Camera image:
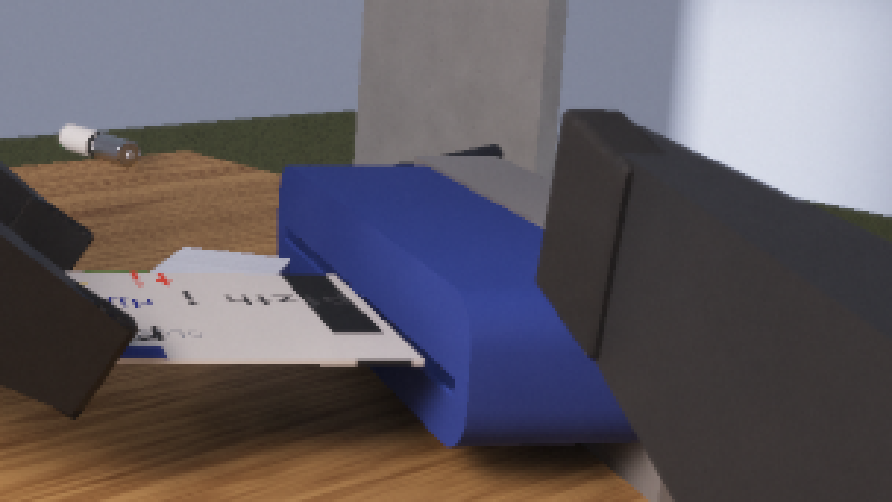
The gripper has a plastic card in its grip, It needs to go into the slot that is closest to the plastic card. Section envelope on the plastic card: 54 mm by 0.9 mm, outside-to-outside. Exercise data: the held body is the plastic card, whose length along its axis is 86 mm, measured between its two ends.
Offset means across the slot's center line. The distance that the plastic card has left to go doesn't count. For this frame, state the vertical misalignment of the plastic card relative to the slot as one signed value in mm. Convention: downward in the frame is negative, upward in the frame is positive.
+4.5 mm
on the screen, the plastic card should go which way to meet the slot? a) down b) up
a
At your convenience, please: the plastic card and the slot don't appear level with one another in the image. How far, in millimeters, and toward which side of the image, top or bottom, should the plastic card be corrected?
Toward the bottom, 4.5 mm
